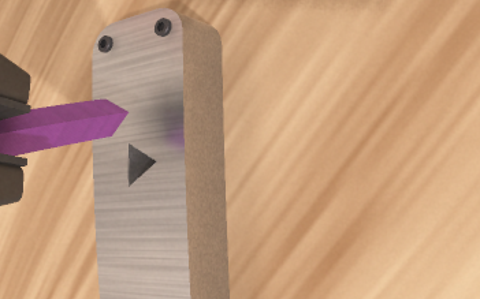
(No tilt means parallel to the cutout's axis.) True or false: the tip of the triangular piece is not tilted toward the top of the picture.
False
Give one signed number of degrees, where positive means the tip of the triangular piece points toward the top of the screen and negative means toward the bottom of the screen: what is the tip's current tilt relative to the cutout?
12
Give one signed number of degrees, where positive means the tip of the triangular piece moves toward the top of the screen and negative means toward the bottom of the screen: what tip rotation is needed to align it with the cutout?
-12
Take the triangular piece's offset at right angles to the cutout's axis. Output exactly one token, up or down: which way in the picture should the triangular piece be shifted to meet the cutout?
down
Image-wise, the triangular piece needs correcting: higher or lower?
Lower
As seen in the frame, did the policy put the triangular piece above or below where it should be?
Above
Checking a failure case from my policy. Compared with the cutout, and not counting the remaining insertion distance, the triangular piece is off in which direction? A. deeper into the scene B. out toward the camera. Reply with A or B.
B
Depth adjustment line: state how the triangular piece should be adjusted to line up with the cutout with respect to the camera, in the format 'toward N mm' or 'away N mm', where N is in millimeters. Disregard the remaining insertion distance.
away 1.3 mm
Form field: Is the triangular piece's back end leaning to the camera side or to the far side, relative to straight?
The back end leans 7° to the far side.
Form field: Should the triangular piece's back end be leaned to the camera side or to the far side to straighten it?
The back end should be leaned 7° to the camera side.
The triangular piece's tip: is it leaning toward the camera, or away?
toward
